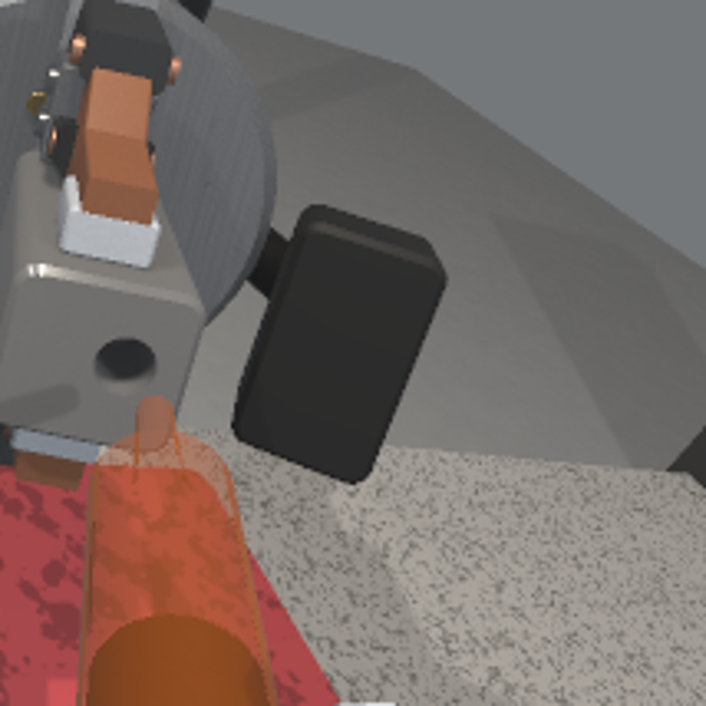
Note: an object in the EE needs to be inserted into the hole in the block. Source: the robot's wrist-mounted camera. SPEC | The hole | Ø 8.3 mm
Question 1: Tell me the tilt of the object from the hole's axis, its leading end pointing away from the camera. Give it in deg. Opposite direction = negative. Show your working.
If it were straight, the object would be seen about 32° from end-on
It's seen about 28° from end-on
Its tail end leans 32 - 28 = 4° nearer to the camera, so its leading end points further from the camera
Final answer: 4

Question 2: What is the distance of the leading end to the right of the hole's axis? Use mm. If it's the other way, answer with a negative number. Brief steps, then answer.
Leading end at (154, 412), hole at (125, 366)
Gap along the axis ≈ 11.0 mm
Pushed straight in, it lands at (143, 367)
Its miss has a component of 18.1 px to the right
Scale that way ≈ 7.77 px/mm
Offset = 18.1 / 7.77 = 2.3 mm
Final answer: 2.3

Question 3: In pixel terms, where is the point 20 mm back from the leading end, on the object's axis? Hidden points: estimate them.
(161, 509)

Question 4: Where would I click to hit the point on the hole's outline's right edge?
(156, 360)

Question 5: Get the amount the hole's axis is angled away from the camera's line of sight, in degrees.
29
